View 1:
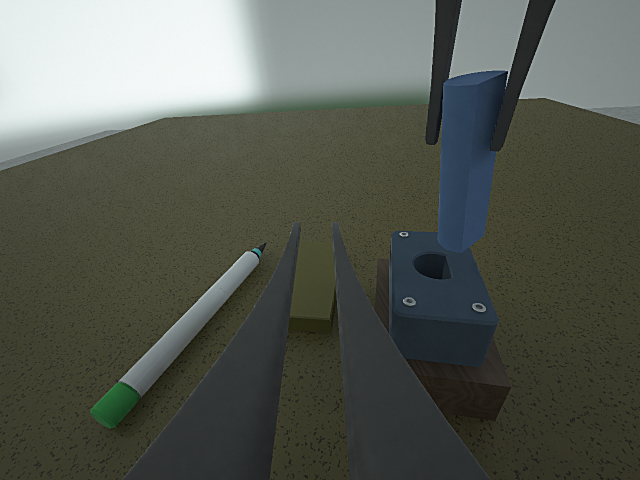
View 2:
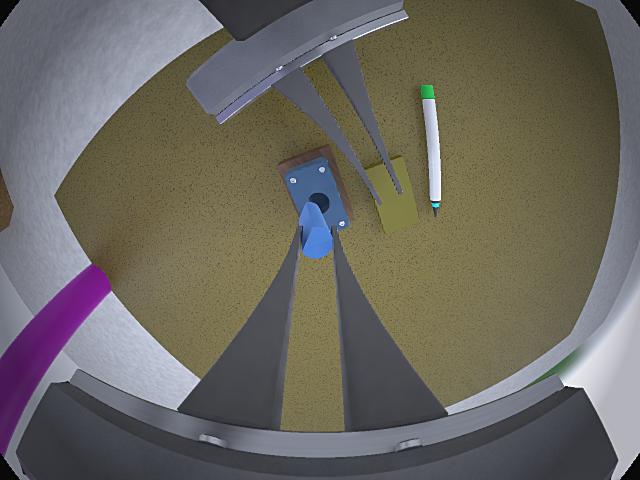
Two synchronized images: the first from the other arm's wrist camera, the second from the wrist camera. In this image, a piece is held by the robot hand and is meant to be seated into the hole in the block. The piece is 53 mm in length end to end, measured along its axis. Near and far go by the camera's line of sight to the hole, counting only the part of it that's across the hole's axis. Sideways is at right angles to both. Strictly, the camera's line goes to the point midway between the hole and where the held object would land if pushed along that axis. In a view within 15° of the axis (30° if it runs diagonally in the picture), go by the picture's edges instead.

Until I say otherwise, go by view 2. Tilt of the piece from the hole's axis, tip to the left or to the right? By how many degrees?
5° left
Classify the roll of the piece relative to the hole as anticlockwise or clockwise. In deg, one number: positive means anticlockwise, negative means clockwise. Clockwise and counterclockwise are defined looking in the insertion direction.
-44
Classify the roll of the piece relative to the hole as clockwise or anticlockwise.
clockwise
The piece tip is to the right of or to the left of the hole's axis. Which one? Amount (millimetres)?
7 mm left
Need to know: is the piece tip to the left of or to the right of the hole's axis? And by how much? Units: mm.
7 mm left
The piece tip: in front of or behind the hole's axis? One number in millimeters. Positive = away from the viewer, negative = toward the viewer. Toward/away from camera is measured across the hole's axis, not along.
2
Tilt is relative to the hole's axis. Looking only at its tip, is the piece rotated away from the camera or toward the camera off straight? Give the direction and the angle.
Away from the camera, 6°
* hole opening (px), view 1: x=435, y=264
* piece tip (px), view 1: x=461, y=239
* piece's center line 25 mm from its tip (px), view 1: x=467, y=175
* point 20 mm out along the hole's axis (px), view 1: x=443, y=219
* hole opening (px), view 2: x=318, y=204
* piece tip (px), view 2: x=308, y=213
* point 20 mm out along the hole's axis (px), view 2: x=318, y=214
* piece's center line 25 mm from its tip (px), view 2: x=311, y=224
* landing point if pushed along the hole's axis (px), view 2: x=308, y=207
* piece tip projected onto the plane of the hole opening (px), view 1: x=455, y=265
